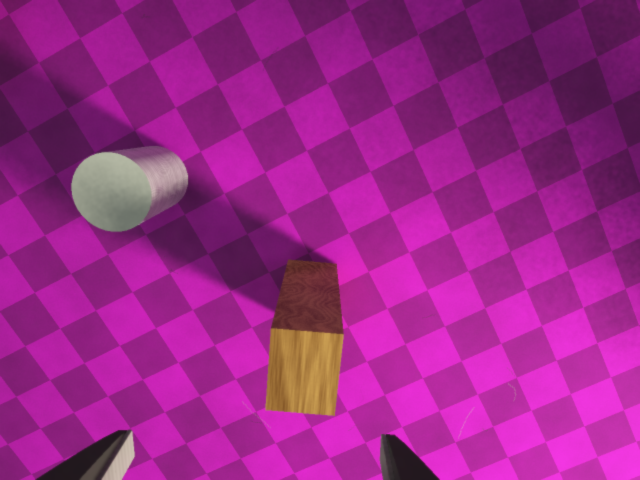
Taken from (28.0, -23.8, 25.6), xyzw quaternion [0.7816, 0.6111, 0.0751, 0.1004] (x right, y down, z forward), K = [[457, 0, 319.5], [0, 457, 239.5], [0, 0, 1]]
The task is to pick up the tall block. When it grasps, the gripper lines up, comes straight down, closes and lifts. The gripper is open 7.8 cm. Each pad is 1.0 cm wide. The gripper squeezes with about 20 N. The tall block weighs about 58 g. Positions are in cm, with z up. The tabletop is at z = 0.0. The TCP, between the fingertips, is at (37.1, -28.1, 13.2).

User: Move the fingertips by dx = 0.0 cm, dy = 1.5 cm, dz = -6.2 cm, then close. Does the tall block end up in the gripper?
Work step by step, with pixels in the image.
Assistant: Open fingertips: (220, 341) and (395, 344)
Their height above the table: 7.0 cm
Way in: clear.
The fingers overlap it by 2.2 cm from their tips.
Width at the pads: 2.8 cm
Once gripped, the pads press on it head-on.
Weight: about 58 g
Center of mass: (307, 323), 0.2 cm horizontally from the middle of where it's gripped
The pads can hold that.
Answer: Yes.

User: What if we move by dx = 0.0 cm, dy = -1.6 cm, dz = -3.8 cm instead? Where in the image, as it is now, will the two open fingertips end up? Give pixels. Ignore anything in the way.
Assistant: (134, 385) and (329, 388)

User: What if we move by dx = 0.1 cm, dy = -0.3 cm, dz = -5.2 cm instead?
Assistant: (177, 364) and (359, 367)

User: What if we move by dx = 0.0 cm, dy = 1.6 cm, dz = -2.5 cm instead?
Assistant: (201, 387) and (413, 391)

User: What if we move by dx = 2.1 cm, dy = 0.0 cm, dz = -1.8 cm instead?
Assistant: (173, 458) and (386, 461)

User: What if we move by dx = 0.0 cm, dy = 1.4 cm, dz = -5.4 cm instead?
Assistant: (214, 350) and (396, 353)

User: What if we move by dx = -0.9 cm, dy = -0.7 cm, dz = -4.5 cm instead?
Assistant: (154, 352) and (345, 355)
